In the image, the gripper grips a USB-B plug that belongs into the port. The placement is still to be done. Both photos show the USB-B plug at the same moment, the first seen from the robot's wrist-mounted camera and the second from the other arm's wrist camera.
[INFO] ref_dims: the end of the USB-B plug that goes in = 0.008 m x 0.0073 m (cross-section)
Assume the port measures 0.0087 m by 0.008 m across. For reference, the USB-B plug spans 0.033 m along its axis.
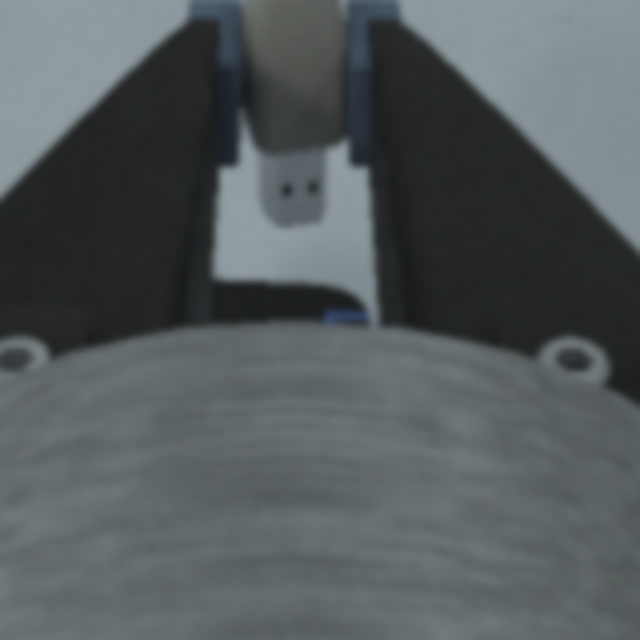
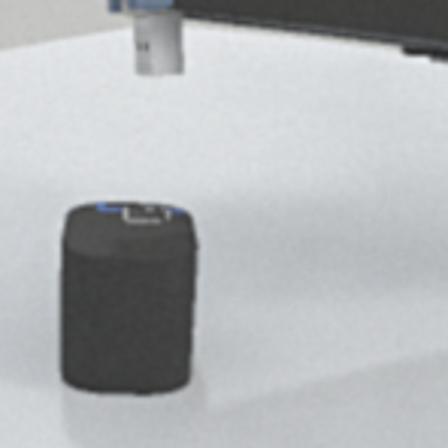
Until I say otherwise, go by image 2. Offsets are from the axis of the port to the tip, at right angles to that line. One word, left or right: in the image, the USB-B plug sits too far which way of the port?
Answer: right

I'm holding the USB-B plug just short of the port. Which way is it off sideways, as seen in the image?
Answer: Right.

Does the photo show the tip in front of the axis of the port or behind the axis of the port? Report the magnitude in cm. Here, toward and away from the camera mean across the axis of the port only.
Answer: Behind, 0.34 cm

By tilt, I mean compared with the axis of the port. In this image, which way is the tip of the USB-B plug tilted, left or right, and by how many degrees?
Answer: Right, 5 degrees

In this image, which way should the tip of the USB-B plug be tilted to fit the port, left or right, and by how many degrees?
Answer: Left, 5 degrees

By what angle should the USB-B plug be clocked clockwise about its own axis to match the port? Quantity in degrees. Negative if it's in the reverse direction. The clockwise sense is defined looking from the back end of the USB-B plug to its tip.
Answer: +24

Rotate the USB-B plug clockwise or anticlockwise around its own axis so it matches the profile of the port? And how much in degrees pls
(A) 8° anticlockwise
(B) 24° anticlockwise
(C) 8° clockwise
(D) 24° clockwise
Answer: D

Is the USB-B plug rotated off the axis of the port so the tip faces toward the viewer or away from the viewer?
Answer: Toward
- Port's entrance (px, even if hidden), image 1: [296, 359]
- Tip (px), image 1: [294, 210]
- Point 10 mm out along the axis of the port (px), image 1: [287, 304]
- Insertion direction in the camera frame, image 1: [0.12, 0.88, 0.47]
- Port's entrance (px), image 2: [147, 214]
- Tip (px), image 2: [161, 75]
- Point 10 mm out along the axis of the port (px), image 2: [149, 165]
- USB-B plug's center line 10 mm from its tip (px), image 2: [158, 24]
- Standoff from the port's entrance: 2.77 cm
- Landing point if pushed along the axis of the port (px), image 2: [155, 210]
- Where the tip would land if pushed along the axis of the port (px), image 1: [317, 370]
